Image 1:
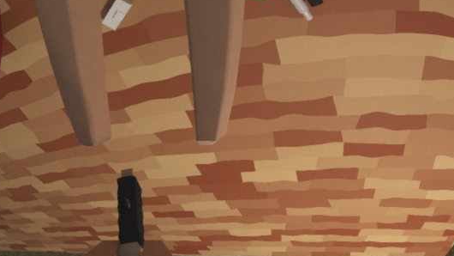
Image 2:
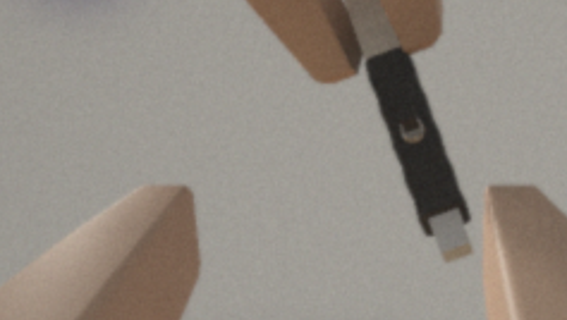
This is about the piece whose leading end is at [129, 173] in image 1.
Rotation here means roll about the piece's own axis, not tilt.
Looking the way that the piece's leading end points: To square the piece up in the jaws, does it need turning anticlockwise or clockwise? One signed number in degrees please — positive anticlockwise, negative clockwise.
-11
